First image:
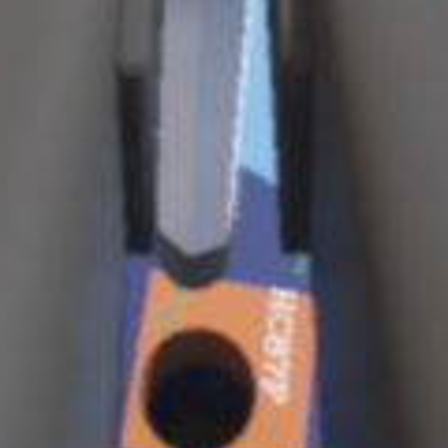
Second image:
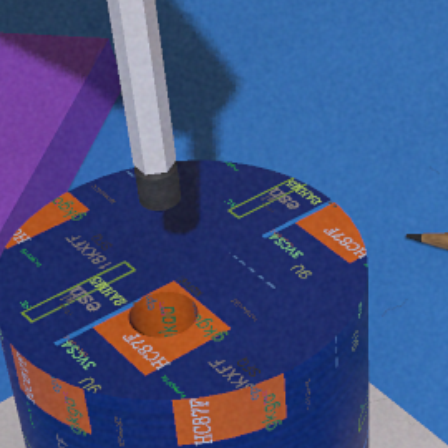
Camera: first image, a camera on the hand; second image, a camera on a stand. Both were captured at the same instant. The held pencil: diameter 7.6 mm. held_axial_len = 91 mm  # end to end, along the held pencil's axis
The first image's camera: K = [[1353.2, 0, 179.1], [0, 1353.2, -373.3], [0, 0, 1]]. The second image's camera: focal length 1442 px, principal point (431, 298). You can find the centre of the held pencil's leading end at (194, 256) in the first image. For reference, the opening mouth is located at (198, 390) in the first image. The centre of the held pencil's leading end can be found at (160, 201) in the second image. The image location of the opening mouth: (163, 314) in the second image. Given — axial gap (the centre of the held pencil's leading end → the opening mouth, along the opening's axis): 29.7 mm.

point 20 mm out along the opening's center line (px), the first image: (195, 328)
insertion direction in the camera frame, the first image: [0.02, 0.72, 0.70]
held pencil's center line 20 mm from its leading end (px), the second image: (147, 112)
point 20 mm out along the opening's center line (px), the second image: (152, 235)
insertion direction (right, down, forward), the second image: [-0.02, 0.75, 0.66]
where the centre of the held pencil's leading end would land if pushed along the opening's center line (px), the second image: (175, 322)
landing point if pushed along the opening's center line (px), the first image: (198, 356)

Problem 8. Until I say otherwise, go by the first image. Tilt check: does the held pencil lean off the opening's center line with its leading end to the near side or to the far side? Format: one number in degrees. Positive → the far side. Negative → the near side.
-1

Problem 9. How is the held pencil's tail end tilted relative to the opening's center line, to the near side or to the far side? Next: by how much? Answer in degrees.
1 deg to the far side

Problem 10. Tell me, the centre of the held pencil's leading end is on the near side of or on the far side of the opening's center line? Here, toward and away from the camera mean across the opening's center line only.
far side

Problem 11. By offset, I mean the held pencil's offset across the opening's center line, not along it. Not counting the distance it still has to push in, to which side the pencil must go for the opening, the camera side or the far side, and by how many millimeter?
To the camera side, 3.6 mm.
